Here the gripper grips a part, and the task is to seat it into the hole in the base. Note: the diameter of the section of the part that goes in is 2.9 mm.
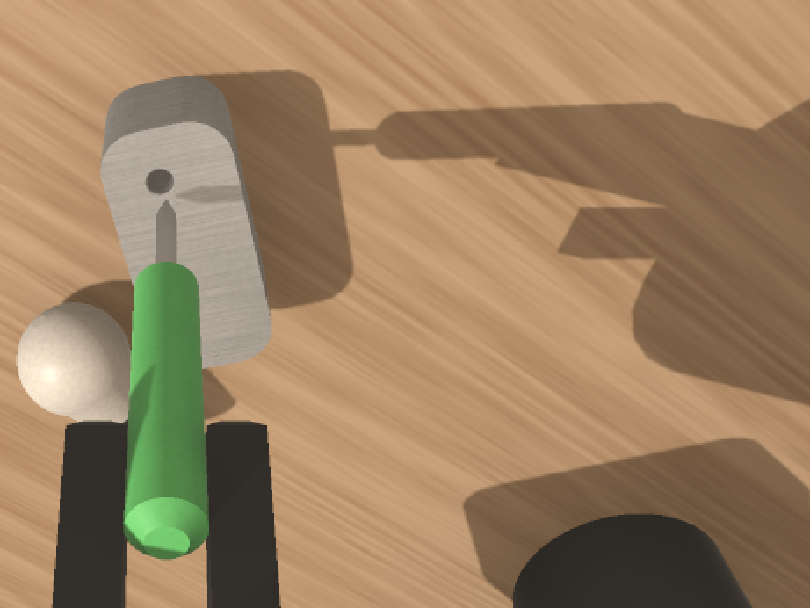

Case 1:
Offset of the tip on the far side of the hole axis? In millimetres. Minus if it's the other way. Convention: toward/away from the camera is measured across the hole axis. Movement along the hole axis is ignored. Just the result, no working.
+2
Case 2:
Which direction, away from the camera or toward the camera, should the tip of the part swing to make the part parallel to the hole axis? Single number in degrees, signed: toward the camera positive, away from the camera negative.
-1
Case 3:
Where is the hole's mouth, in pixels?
(160, 182)
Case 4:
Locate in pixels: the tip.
(166, 201)
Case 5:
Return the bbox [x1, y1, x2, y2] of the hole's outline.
[146, 170, 173, 194]
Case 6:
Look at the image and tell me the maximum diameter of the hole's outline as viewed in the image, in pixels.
27 px
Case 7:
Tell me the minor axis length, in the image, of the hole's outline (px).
24 px
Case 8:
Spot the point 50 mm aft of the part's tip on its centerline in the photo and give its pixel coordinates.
(166, 419)
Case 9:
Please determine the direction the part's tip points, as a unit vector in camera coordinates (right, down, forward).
[0.00, -0.53, 0.85]
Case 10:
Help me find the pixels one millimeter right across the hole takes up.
6.6
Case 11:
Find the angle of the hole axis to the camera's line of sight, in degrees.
28°
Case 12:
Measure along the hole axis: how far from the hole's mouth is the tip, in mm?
2 mm
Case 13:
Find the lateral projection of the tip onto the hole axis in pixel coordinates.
(160, 187)
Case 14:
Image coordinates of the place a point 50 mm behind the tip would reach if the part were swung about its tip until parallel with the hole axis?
(166, 415)
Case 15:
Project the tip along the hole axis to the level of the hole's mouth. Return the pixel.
(166, 195)
